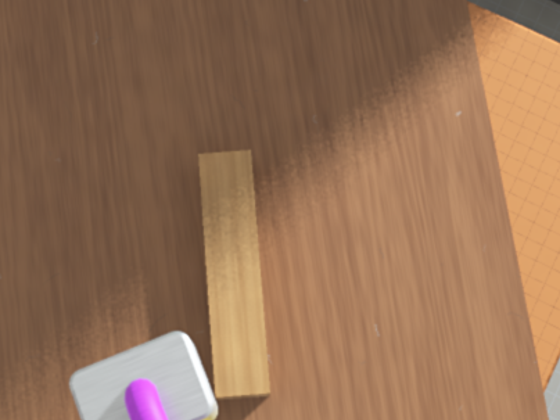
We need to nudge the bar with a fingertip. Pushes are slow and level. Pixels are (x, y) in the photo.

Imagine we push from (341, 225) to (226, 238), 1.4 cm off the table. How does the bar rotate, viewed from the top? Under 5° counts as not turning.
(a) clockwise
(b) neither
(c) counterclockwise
c

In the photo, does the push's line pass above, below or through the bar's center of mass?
Above it

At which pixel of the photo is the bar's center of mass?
(233, 274)
